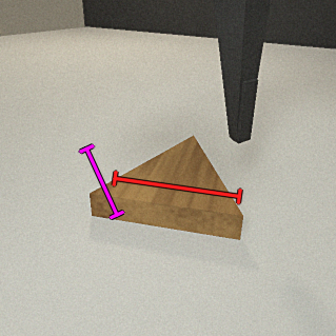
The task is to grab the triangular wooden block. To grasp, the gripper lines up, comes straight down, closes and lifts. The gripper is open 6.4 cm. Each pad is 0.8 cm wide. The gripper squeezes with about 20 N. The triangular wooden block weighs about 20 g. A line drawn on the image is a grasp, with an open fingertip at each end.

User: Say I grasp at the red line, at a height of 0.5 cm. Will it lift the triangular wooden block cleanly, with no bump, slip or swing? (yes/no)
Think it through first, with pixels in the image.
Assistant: Open fingertips: (114, 178) and (239, 196)
Way in: clear.
The fingers overlap it by 0.7 cm from their tips.
Width at the pads: 4.7 cm
Once gripped, the pads press on it about 25° from head-on.
Weight: about 20 g
Center of mass: (175, 185), 0.0 cm horizontally from the middle of where it's gripped
The pads can hold that.
Answer: yes
